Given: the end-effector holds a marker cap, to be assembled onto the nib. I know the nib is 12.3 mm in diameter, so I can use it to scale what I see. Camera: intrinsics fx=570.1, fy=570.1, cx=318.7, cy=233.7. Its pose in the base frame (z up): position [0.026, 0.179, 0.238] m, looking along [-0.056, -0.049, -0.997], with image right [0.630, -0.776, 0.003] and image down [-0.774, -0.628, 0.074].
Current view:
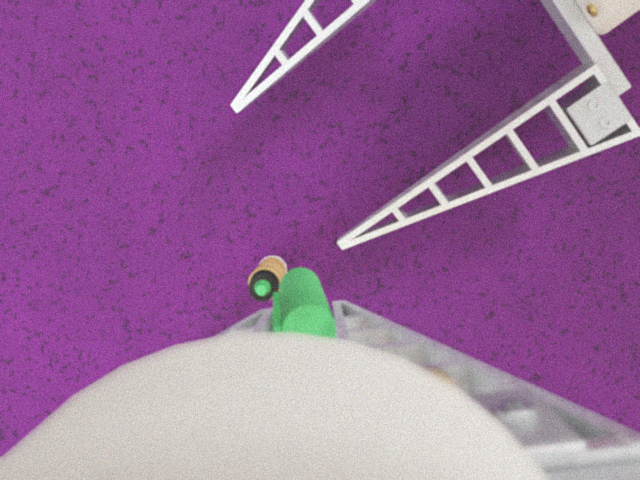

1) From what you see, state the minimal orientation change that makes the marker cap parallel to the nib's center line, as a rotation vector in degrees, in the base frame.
[-5, 0, 0]
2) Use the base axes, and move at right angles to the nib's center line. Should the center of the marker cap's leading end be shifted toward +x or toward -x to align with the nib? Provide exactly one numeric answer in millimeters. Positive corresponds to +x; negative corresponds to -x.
-10
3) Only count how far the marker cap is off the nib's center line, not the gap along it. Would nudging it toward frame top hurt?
Yes
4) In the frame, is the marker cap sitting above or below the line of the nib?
Above
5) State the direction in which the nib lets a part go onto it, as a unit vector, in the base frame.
[0.00, 0.00, -1.00]
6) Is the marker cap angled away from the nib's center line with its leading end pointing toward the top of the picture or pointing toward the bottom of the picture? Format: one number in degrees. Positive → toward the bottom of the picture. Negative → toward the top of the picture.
-3
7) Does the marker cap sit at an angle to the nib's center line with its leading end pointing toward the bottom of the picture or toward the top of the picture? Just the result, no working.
Up
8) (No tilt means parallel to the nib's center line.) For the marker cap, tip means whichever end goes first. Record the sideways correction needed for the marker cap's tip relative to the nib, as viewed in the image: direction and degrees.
Right, 4°
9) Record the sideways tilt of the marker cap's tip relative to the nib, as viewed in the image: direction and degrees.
Left, 4°
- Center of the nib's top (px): (261, 290)
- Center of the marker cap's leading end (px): (300, 287)
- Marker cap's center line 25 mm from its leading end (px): (303, 303)
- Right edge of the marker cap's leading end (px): (320, 287)
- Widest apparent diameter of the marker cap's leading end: 41 px
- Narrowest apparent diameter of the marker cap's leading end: 40 px
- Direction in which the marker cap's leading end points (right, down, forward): [-0.08, -0.13, 0.99]
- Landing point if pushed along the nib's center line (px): (300, 287)
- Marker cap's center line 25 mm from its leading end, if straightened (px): (297, 300)
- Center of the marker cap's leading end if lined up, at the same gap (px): (260, 290)
